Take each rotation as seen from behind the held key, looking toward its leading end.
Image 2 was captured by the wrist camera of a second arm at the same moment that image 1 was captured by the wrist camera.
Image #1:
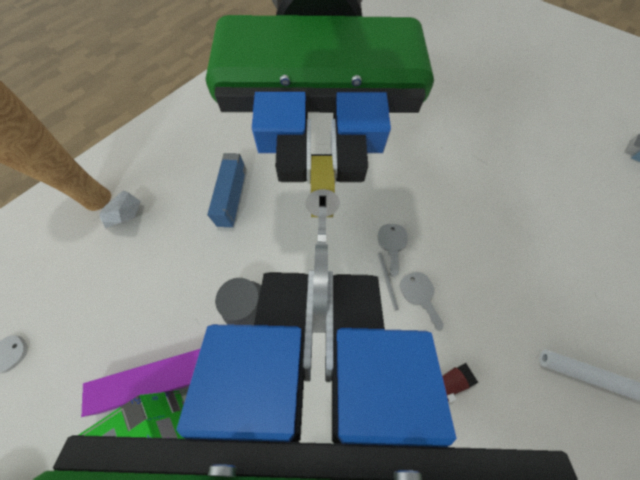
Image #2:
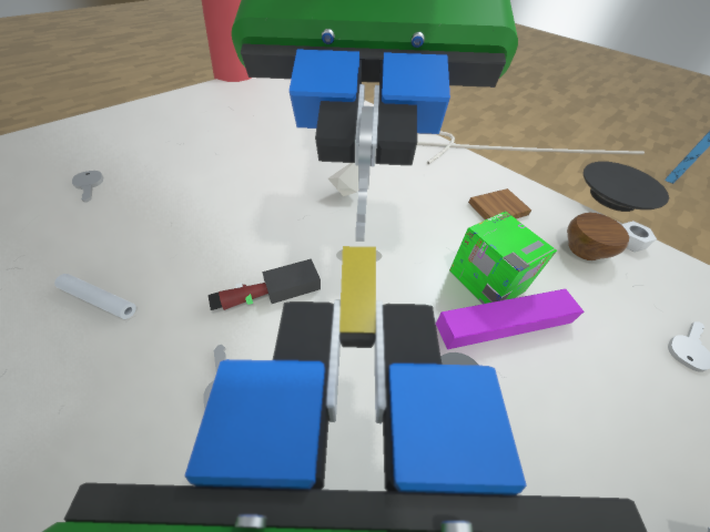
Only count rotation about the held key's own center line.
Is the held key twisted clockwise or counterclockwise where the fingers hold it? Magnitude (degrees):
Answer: 0 deg
